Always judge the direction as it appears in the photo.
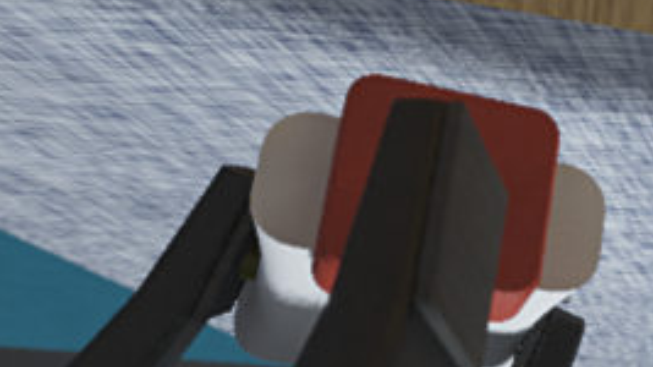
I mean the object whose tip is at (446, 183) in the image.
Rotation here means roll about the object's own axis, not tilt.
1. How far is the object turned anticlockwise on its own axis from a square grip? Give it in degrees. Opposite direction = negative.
17
